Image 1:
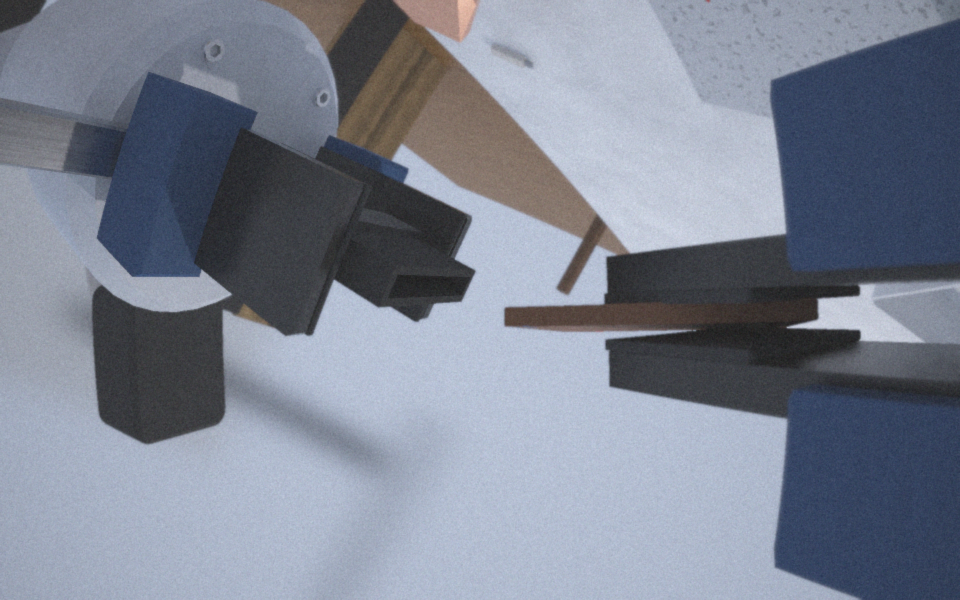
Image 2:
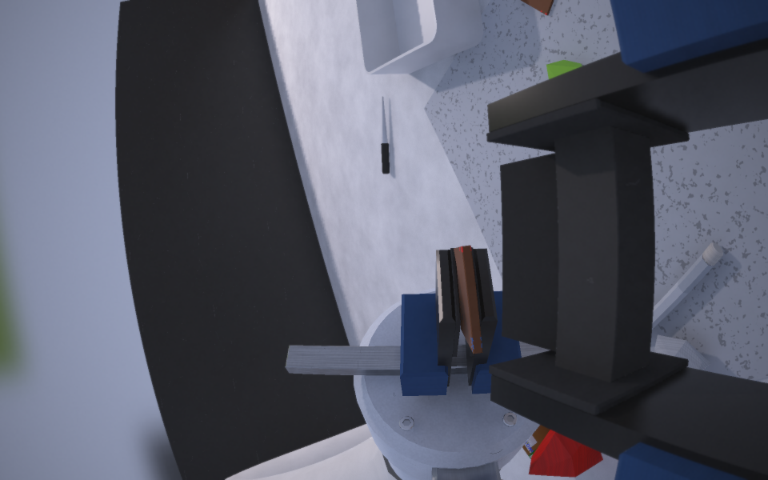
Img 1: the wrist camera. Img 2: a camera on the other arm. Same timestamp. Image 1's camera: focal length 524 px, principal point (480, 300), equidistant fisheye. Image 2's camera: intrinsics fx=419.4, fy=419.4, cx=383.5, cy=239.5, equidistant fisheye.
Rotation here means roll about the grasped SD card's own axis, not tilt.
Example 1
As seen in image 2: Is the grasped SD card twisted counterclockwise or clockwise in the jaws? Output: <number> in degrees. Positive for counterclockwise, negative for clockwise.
5
